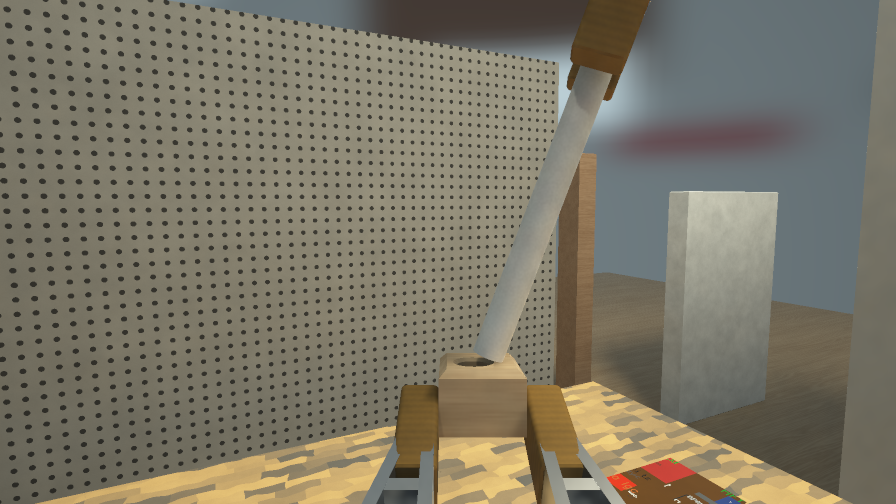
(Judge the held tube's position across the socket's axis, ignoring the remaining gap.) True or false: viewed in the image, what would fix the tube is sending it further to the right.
False
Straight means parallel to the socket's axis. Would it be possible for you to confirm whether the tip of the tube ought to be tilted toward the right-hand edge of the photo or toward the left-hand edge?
It ought to be tilted toward the right-hand edge.
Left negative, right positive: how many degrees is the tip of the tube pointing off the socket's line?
-21°
